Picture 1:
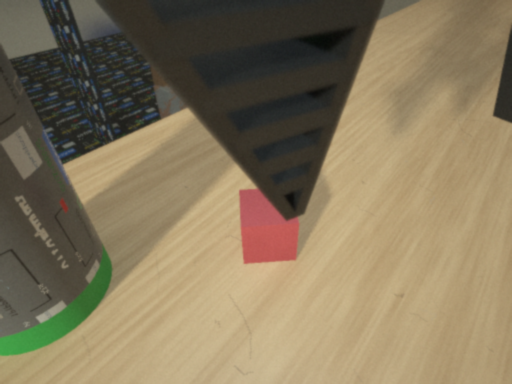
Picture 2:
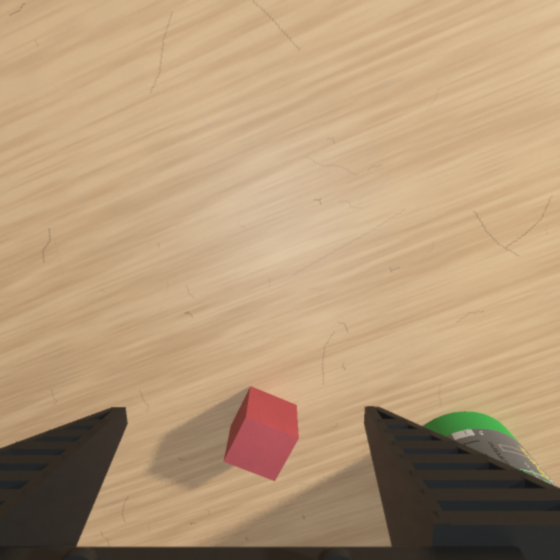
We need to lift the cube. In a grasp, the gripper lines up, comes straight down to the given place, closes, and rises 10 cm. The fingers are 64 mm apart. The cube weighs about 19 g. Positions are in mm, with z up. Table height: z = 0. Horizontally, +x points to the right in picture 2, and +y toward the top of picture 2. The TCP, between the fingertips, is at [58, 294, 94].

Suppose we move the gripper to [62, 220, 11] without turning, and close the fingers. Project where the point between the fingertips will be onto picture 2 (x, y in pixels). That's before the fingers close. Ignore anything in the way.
[272, 442]

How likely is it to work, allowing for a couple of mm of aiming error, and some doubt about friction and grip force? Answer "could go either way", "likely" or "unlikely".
likely

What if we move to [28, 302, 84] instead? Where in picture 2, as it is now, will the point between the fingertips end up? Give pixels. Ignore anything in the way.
[146, 370]

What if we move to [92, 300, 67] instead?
[356, 350]

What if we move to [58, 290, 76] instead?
[250, 392]

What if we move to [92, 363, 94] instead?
[393, 145]
